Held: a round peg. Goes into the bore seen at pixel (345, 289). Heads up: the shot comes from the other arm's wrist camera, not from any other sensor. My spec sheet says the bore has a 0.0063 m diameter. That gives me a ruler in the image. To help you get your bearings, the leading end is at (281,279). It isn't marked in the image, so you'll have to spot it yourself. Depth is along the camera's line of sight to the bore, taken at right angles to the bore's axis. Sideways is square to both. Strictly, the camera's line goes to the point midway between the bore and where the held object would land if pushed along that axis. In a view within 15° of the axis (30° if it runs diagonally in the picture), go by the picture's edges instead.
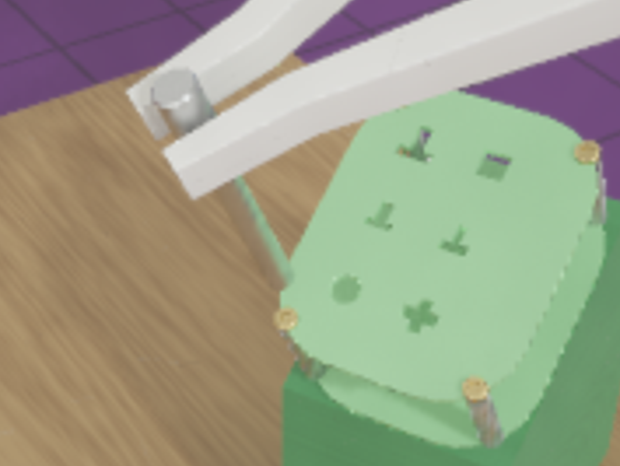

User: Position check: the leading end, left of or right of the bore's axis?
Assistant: Left
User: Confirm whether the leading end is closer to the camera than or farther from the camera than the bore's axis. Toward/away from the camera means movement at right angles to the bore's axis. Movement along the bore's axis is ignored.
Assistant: Closer
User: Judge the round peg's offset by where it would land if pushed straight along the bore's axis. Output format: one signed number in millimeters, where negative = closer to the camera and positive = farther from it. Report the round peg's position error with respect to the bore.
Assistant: -1.5
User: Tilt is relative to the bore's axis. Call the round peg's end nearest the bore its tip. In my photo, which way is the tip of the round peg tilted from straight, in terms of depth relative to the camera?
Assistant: Toward the camera
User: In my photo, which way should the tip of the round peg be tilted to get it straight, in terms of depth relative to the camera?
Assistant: Away from the camera
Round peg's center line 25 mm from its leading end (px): (238,203)
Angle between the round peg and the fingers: 89.8°
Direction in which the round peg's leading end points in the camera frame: [0.33, 0.49, 0.81]
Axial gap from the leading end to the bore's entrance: 18.4 mm
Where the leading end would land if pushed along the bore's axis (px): (303,318)
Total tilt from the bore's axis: 8.6°
